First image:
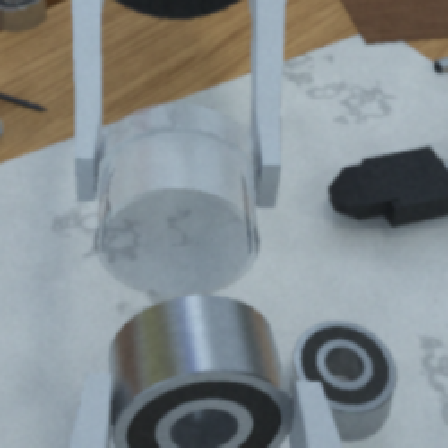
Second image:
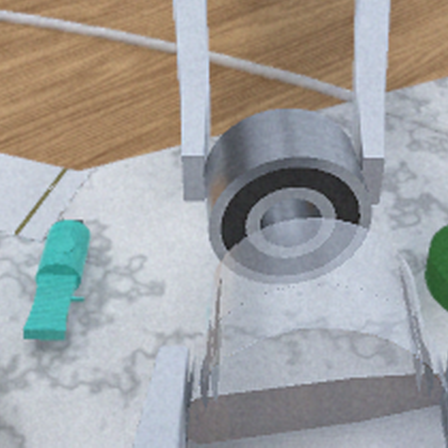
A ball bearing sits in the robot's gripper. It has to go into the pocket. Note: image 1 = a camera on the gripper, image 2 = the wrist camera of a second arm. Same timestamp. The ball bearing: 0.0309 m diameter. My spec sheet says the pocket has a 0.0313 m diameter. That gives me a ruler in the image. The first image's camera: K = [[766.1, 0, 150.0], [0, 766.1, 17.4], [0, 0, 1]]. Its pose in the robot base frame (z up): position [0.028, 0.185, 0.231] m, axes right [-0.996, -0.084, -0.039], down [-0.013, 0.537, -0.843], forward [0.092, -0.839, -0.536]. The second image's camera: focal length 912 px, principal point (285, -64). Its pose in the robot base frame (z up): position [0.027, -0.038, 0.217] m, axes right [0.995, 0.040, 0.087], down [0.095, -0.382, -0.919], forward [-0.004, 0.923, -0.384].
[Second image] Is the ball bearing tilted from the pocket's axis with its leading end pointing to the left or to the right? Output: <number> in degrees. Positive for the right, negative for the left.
+7
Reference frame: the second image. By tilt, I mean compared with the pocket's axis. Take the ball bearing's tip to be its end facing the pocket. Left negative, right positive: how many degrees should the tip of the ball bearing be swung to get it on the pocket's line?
-7°
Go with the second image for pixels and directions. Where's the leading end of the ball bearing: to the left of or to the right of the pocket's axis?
left
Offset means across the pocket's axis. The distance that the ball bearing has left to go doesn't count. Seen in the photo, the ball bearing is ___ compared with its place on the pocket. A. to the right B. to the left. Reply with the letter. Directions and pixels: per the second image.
B
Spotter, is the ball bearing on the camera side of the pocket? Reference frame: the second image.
No
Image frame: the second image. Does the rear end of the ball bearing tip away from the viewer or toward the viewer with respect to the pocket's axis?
toward
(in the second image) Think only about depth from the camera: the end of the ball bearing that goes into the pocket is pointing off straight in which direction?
Away from the camera
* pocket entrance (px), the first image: (176, 246)
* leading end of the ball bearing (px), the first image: (191, 352)
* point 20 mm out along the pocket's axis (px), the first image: (176, 332)
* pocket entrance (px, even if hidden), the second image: (312, 303)
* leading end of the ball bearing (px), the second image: (291, 223)
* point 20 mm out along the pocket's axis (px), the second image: (307, 222)
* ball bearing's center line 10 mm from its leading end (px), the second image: (283, 187)
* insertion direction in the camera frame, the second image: [0.01, 0.37, -0.93]
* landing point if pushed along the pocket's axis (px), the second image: (293, 313)
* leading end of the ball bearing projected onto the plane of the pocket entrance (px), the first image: (190, 253)
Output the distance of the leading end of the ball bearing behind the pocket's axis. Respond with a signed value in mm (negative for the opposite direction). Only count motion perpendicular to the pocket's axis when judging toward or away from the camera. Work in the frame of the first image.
+2.3
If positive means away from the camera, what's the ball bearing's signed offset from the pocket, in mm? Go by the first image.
+2.3 mm
